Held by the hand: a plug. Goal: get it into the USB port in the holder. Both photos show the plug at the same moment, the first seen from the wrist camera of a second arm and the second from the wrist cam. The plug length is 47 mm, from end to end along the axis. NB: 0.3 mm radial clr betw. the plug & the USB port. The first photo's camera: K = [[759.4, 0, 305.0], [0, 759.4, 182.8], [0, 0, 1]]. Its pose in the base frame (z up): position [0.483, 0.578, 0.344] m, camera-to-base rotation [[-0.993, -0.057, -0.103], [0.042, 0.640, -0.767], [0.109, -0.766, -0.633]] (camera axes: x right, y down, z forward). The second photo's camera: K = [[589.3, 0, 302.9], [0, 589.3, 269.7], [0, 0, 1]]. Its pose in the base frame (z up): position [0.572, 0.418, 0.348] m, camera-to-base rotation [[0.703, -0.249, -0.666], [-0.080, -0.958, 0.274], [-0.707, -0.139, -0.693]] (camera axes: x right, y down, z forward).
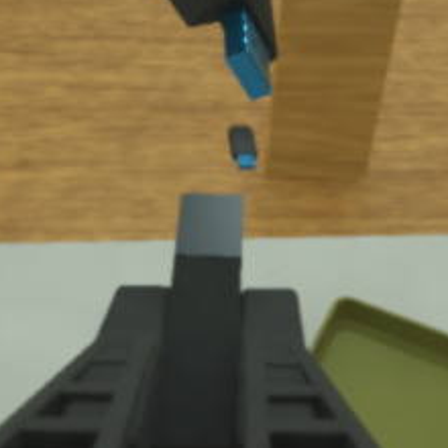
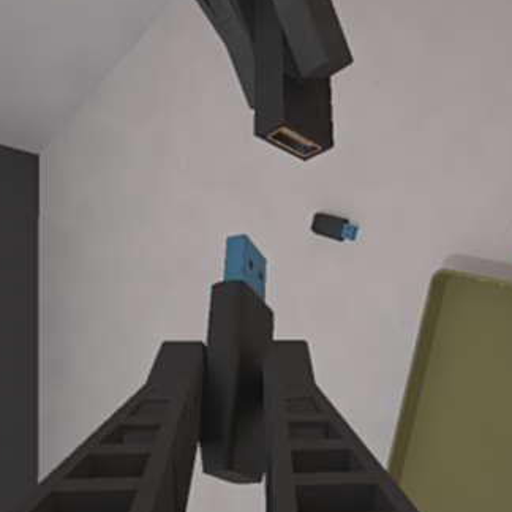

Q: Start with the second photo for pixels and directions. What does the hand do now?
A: Tilt the plug's back end 2° right and 8° to the far side, pivoting on its tip. Twist it 25° counterclockwise, as seen from its back end. Shift the plug 10.9 mm right and 3.4 mm to the far side. Then slide it straight in.
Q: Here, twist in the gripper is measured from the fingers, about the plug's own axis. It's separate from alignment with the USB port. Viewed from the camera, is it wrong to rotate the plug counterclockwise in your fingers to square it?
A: Yes
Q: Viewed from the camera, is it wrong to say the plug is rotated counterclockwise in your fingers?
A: No
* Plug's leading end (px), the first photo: [249, 78]
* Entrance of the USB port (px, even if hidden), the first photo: [213, 229]
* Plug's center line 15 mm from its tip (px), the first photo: [244, 23]
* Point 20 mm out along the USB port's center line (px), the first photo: [219, 148]
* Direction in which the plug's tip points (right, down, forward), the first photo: [0.10, 0.79, -0.61]
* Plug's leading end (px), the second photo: [247, 248]
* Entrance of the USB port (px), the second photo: [294, 142]
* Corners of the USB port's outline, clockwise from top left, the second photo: [268, 136], [283, 128], [320, 148], [305, 156]
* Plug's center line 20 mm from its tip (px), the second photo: [242, 334]
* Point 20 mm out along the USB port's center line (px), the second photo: [296, 219]
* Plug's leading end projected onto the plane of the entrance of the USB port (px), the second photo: [248, 134]
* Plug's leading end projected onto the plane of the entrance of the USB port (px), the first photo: [246, 186]
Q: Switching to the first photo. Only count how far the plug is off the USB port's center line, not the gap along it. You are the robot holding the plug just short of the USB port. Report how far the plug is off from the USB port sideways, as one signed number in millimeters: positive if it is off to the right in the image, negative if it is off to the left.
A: +4.9 mm
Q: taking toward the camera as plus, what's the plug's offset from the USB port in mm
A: +10.3 mm
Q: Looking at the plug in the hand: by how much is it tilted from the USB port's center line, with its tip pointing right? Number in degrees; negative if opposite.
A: +5
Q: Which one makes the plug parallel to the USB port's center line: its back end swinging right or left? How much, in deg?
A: 5° right
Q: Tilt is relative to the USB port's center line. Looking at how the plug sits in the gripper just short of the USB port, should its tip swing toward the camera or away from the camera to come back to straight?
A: Its tip should swing 7° toward the camera.
